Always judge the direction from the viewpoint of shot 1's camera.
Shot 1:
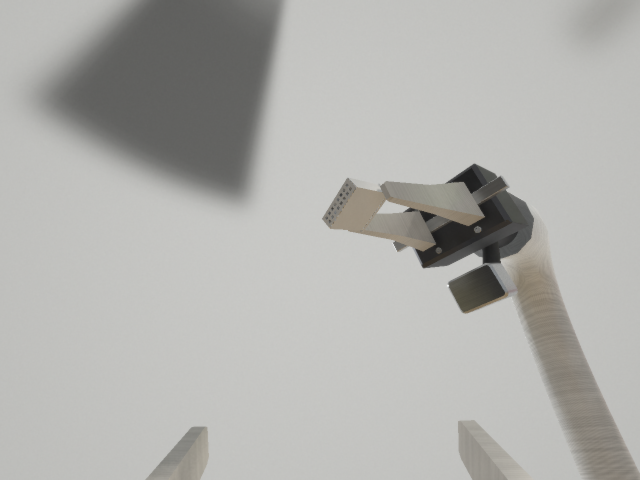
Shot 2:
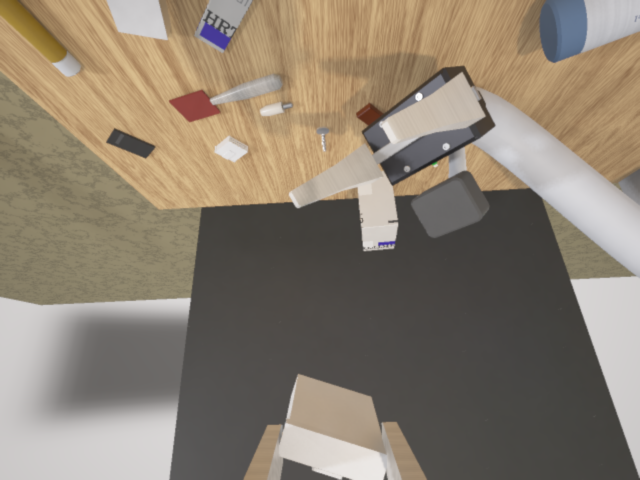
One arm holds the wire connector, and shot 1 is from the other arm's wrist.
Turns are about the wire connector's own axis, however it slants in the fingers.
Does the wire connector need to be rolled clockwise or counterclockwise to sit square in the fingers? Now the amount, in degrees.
19 degrees clockwise
